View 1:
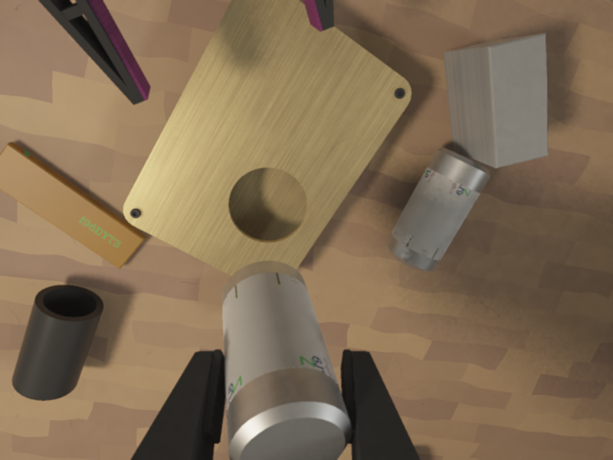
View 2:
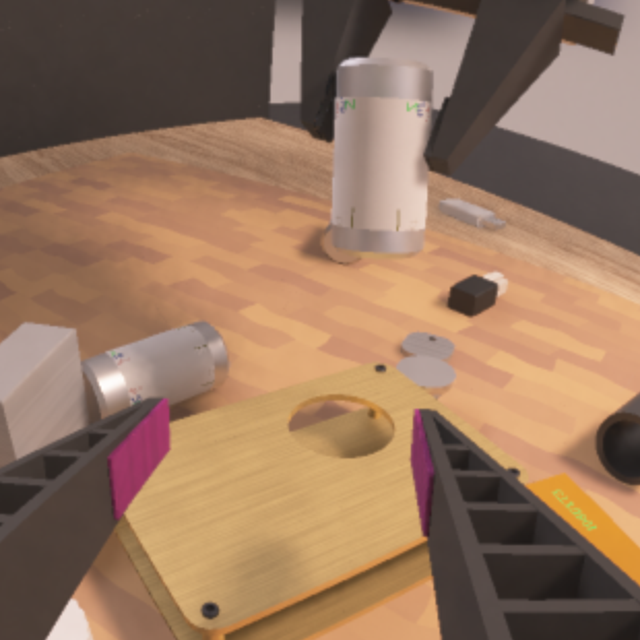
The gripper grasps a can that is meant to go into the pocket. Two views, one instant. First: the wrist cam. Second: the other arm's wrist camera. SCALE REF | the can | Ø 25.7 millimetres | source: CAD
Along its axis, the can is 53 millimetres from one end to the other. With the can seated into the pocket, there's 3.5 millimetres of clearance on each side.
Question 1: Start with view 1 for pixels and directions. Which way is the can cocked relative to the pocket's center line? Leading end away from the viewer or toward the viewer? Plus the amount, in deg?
Toward, 9.4°
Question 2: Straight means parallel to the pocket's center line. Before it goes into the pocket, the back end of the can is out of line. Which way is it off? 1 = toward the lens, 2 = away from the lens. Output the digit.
2
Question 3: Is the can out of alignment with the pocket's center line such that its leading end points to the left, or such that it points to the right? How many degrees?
Left, 7.4°
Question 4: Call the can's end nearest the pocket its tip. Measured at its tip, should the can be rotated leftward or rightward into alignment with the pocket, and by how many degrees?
Rightward, 7.4°
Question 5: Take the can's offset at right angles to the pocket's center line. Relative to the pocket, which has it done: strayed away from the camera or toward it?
away
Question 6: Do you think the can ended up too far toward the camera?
No
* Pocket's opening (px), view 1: (268, 206)
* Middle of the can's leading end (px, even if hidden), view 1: (264, 291)
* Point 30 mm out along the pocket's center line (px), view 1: (267, 231)
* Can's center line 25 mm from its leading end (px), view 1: (275, 351)
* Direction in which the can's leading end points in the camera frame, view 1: [-0.21, -0.49, 0.85]
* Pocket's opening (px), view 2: (341, 424)
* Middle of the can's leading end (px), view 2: (376, 252)
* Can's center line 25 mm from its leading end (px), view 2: (381, 162)
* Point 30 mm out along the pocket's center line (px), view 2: (350, 337)
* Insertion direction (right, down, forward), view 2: [-0.09, 0.80, 0.59]
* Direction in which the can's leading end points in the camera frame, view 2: [-0.04, 0.91, 0.42]
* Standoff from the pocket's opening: 52.1 mm
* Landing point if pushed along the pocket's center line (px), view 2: (359, 406)
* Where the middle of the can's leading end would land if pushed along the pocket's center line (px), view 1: (266, 232)
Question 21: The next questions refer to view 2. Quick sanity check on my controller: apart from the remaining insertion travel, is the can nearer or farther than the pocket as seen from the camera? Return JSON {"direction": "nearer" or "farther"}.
{"direction": "farther"}
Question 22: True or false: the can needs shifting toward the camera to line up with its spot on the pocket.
True
